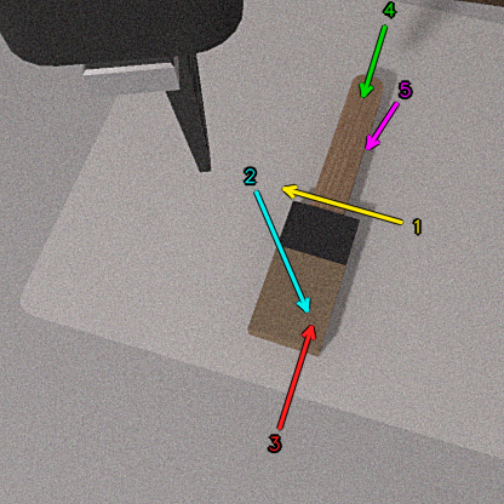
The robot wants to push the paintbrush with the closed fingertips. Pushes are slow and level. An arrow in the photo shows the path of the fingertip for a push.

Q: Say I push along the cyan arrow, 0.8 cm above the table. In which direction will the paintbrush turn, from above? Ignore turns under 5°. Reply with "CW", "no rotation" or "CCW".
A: CCW
